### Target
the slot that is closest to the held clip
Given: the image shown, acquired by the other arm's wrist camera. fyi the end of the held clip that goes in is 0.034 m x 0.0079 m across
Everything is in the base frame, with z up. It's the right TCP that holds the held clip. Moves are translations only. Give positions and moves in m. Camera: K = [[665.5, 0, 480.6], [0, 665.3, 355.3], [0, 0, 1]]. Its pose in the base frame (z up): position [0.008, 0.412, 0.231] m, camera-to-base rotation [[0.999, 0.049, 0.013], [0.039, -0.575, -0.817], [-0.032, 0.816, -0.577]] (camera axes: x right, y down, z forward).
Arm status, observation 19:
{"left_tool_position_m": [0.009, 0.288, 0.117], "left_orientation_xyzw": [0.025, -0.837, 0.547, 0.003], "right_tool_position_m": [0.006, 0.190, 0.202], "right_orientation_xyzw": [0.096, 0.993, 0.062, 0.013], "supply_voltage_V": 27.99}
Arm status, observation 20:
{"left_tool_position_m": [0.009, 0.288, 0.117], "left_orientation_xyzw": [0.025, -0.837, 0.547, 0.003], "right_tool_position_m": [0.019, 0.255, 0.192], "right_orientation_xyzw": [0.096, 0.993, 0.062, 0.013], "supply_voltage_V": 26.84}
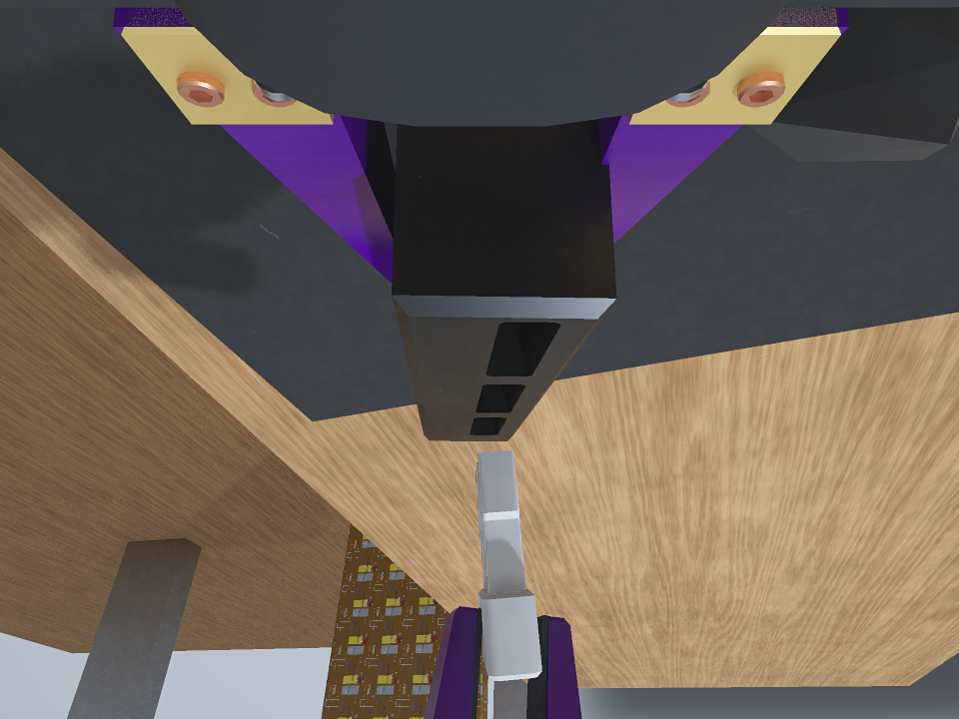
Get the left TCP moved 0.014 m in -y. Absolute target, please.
[0.009, 0.274, 0.117]
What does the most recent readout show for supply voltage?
26.84 V
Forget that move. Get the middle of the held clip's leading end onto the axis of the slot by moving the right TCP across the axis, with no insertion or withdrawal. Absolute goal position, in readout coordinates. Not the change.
[0.020, 0.268, 0.197]
